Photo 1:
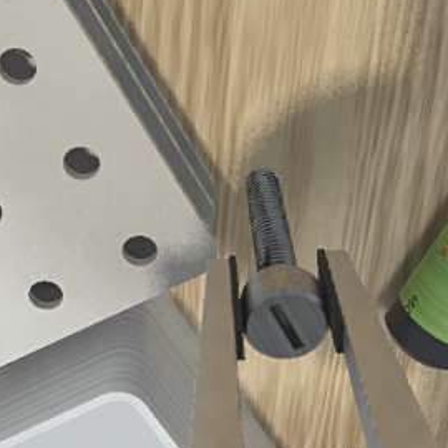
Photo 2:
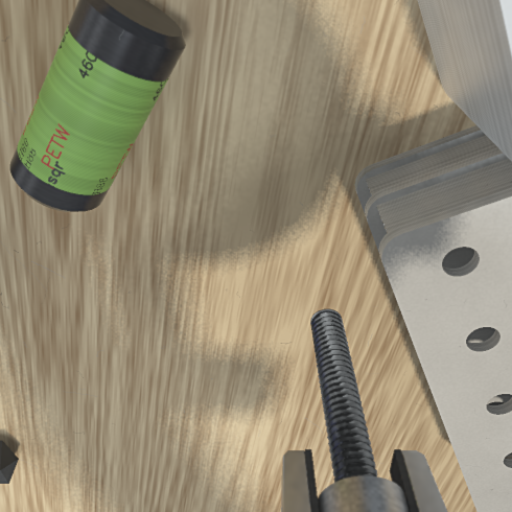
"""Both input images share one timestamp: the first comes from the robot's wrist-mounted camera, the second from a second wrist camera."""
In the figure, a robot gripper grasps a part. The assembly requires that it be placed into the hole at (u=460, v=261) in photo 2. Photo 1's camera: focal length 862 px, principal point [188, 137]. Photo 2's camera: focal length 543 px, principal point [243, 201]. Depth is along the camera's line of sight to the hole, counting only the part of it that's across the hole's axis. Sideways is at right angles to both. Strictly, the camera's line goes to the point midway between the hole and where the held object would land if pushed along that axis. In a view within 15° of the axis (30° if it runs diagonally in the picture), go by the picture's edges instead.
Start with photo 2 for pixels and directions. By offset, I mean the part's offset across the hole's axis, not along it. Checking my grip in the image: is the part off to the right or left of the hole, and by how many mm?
Left, 34.1 mm
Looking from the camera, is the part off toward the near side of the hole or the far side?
Far side
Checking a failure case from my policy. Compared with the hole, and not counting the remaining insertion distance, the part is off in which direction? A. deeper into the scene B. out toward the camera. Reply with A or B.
A
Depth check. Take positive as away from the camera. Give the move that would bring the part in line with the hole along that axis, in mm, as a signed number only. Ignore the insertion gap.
-3.7
